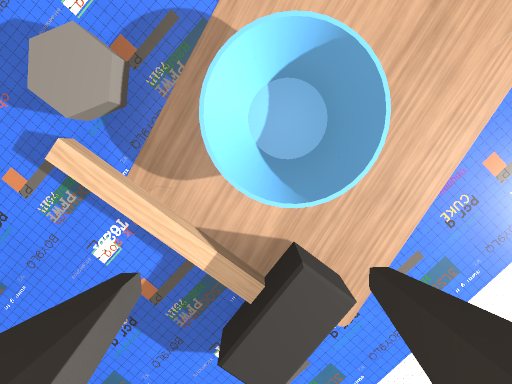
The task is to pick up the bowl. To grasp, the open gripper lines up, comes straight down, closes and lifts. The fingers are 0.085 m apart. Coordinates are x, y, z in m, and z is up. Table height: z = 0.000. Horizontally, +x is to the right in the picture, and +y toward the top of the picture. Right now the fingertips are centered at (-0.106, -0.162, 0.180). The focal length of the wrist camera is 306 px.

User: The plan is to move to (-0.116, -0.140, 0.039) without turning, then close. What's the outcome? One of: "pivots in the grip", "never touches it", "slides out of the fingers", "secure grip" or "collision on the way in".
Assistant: pivots in the grip

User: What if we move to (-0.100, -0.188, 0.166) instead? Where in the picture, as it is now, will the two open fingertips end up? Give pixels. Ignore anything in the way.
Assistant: (171, 324) and (367, 319)

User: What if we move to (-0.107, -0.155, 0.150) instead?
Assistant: (161, 240) and (343, 236)

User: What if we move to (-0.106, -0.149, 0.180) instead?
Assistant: (139, 248) and (371, 243)

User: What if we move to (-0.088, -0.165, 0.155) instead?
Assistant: (201, 263) and (388, 259)
